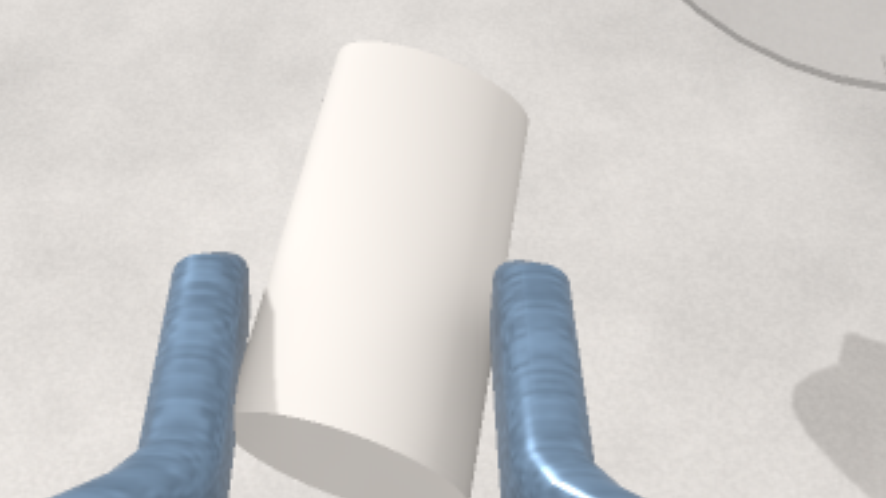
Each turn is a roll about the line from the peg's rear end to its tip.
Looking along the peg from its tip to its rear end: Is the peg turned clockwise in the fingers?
no
